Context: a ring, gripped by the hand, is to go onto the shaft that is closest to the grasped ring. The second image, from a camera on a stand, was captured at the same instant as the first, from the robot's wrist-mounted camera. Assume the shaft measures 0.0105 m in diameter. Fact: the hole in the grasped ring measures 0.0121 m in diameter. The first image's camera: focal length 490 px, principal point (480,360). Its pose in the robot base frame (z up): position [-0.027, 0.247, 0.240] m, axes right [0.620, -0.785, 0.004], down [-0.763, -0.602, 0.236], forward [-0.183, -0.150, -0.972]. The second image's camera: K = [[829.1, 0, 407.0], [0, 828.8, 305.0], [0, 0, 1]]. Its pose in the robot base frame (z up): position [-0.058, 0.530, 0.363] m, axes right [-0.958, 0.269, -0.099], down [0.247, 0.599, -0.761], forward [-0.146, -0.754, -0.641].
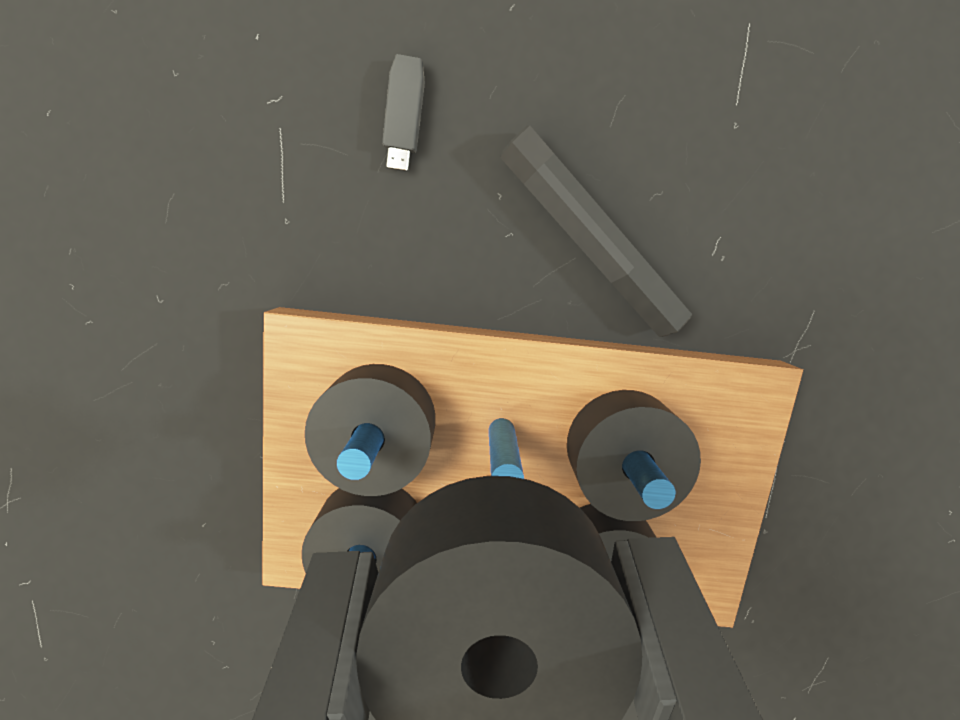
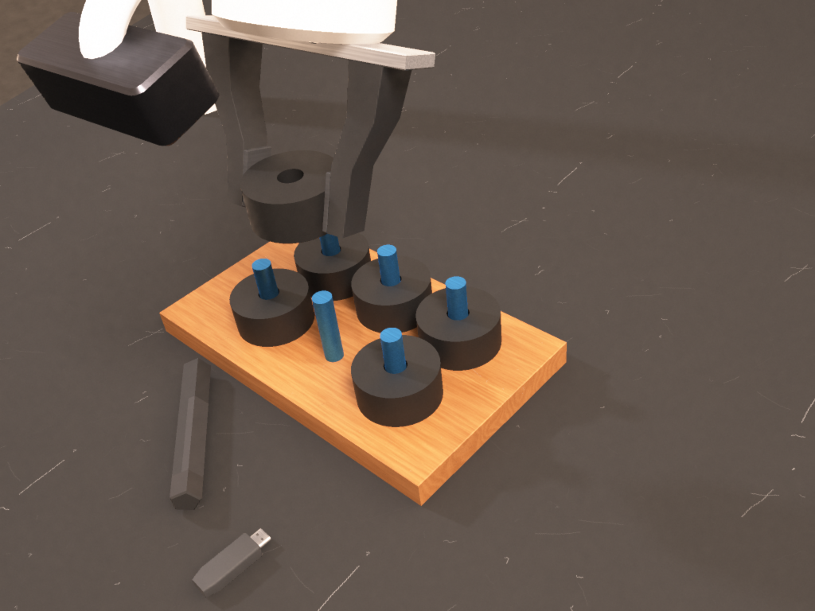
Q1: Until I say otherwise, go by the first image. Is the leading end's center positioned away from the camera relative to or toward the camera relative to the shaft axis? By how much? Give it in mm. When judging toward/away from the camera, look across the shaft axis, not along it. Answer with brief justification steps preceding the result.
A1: The first image: leading end at (495,578), shaft at (507,479)
The second image: leading end at (299,215), shaft at (321,297)
Let g be the gap along the axis, d the offset away from the first image's camera, and s the offset to the right in the first image
s ≈ -5.3 mm
In the first image it looks 18.6 mm out along the axis: 0.46 g + 0.89 d + 0.03 s = 18.6
In the second image it looks 39.0 mm out along the axis: 0.78 g + 0.45 d + 0.42 s = 39.0
Solving: g = 58.0 mm, d = -8.9 mm
Final answer: toward, 8.9 mm
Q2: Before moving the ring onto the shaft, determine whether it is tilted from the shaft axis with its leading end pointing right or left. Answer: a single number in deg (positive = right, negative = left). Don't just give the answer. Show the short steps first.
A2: Leading end at (495,578)
20 mm back along its center line: (499,662)
If it were straight, that would be at (499,662)
The difference has a component of 0.2 px left
At about 6.3 px/mm, that's 0.2 / 6.3 = 0.0 mm
Its tail end leans asin(0.0 / 20) = 0° that way
Final answer: 0
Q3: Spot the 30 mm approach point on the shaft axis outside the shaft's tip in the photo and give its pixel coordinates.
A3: (514,534)
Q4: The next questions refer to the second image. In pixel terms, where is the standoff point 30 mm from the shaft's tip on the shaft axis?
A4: (311,250)
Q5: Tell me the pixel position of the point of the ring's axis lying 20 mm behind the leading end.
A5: (290,177)
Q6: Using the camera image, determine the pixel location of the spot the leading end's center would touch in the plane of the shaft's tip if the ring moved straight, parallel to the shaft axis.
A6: (320,310)
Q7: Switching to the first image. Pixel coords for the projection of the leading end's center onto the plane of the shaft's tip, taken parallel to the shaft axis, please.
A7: (488,454)
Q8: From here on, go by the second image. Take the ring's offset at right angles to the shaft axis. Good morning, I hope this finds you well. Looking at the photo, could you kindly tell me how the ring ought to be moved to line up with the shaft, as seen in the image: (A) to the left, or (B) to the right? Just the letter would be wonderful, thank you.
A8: B
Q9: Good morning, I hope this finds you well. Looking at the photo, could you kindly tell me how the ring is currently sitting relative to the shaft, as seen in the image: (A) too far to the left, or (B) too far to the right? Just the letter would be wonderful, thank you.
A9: A
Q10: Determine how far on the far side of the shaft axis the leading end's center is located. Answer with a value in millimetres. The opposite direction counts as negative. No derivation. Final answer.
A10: -10.2
